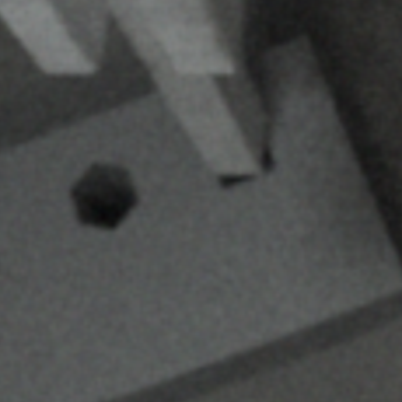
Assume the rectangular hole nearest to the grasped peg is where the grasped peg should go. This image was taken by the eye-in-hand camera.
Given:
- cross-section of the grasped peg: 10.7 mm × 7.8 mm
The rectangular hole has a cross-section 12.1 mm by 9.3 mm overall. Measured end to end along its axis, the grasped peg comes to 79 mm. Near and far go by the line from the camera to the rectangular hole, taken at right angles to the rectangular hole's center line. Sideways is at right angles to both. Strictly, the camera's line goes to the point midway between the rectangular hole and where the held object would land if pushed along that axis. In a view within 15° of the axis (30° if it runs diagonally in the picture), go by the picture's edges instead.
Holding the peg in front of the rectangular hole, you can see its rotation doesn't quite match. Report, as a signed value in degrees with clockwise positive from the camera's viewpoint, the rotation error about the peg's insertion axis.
+23 degrees
